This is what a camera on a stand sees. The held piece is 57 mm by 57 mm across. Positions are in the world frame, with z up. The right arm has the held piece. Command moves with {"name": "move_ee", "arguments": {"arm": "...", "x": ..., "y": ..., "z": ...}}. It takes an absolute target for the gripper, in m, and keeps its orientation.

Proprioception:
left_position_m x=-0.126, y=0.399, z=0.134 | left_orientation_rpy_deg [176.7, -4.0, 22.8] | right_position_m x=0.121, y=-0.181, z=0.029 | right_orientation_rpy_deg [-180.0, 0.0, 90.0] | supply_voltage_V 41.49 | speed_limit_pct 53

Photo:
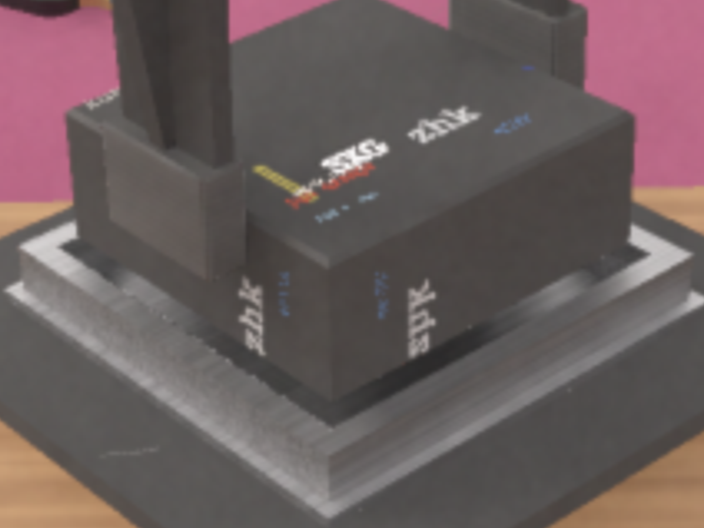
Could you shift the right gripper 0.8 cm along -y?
{"name": "move_ee", "arguments": {"arm": "right", "x": 0.121, "y": -0.189, "z": 0.029}}
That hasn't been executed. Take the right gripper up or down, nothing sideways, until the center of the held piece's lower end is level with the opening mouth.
{"name": "move_ee", "arguments": {"arm": "right", "x": 0.121, "y": -0.181, "z": 0.028}}
